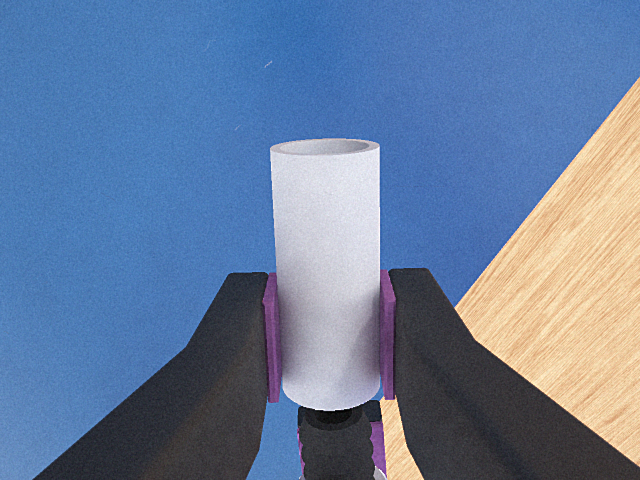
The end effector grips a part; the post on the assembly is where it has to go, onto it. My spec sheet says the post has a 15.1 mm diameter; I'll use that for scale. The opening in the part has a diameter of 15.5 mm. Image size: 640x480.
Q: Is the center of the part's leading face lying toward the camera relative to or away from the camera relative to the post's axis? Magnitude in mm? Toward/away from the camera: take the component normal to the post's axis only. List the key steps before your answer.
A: Leading end at (331, 384), post at (333, 412)
Gap along the axis ≈ 8.4 mm
Pushed straight on, it lands at (334, 420)
Its miss has a component of 8.2 px toward the camera
Scale that way ≈ 2.95 px/mm
Offset = 8.2 / 2.95 = 2.8 mm
=> 2.8 mm toward

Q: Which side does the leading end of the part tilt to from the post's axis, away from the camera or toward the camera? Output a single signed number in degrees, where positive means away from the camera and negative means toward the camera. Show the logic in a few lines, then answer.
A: Leading end at (331, 384)
30 mm back along its center line: (327, 237)
If it were straight, that would be at (316, 239)
The difference has a component of 1.8 px away from the camera
At about 1.81 px/mm, that's 1.8 / 1.81 = 1.0 mm
Its back end leans asin(1.0 / 30) = 2° that way, so its leading end points toward the camera
=> -2

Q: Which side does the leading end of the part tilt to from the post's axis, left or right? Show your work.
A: Leading end at (331, 384)
30 mm back along its center line: (327, 237)
If it were straight, that would be at (316, 239)
The difference has a component of 10.6 px right
At about 5.55 px/mm, that's 10.6 / 5.55 = 1.9 mm
Its back end leans asin(1.9 / 30) = 4° that way, so its leading end points left
=> left

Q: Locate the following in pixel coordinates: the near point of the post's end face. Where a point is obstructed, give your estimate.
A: (335, 430)

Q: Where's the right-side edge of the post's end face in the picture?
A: (362, 409)

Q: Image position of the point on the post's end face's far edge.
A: (331, 396)

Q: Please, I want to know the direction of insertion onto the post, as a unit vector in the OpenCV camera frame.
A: [0.09, 0.94, 0.33]

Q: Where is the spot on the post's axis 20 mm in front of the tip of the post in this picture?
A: (324, 324)

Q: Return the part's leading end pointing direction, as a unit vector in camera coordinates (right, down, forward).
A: [0.03, 0.96, 0.30]

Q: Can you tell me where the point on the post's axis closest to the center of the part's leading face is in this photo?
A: (329, 376)
